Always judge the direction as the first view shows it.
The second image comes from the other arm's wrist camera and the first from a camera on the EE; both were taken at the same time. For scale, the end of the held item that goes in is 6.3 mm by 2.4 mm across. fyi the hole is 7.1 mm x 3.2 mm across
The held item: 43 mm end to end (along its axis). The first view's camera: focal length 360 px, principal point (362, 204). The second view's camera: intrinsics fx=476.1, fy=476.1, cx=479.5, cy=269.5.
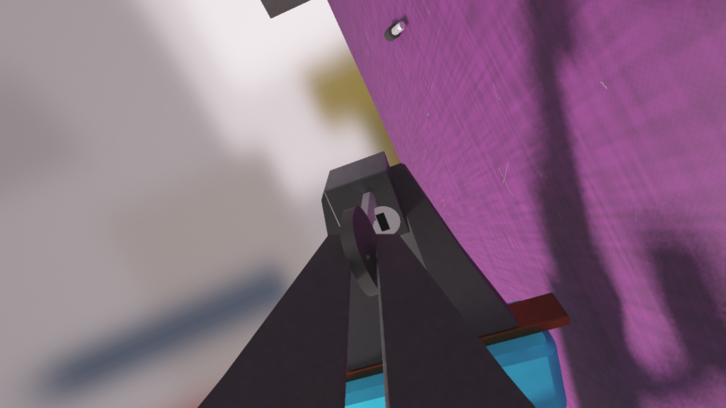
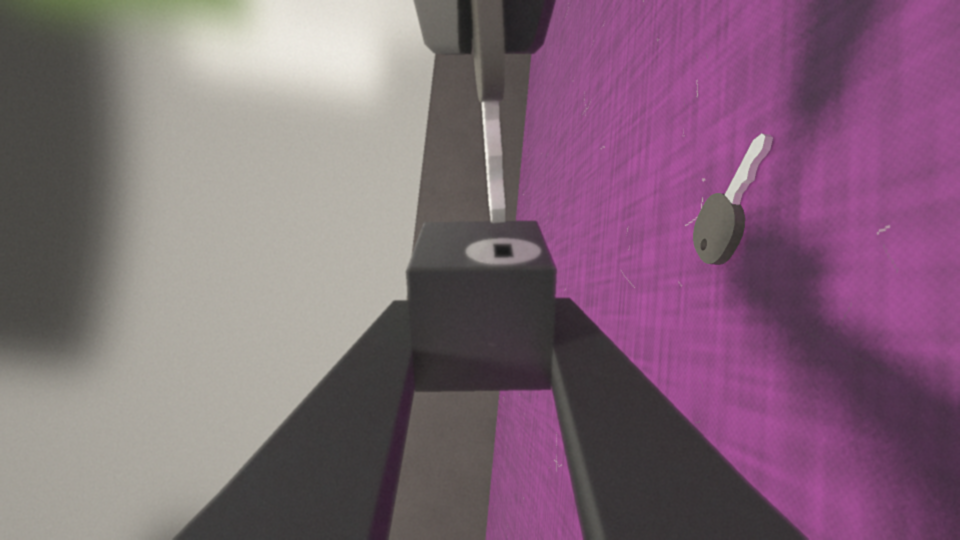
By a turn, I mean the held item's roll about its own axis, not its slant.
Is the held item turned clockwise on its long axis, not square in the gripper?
no
